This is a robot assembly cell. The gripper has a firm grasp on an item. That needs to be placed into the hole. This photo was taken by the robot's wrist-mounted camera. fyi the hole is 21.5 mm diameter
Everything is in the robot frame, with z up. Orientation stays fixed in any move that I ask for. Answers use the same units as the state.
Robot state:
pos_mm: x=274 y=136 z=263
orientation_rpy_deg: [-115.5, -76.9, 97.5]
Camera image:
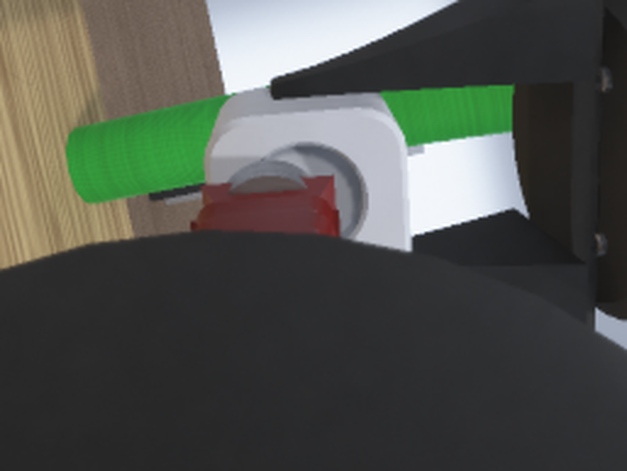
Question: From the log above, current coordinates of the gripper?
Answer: x=274 y=136 z=263
